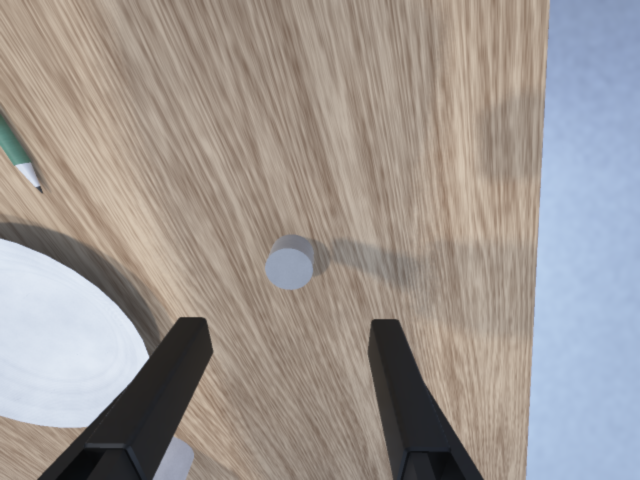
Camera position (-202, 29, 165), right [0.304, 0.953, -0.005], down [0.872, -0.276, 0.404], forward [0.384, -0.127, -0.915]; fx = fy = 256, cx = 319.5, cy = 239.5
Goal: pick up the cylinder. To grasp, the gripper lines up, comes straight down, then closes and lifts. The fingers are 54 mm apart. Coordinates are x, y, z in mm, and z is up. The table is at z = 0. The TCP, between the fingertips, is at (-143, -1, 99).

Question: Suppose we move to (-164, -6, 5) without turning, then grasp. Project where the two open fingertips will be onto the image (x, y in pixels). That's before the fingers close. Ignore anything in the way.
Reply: (245, 204) and (328, 205)

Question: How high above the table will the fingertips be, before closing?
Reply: 5 mm

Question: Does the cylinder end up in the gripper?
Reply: No.

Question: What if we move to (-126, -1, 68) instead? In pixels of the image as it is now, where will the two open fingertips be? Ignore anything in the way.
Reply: (252, 312) and (366, 314)

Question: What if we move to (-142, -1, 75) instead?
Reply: (233, 295) and (359, 296)

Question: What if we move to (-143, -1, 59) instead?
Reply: (243, 273) and (354, 275)

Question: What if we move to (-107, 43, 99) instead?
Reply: (361, 378) and (506, 380)

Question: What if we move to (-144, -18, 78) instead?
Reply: (192, 305) and (319, 307)

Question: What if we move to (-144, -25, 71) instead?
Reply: (187, 297) and (306, 299)

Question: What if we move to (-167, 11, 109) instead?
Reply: (192, 286) and (397, 288)

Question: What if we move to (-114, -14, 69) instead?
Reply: (239, 339) and (347, 340)
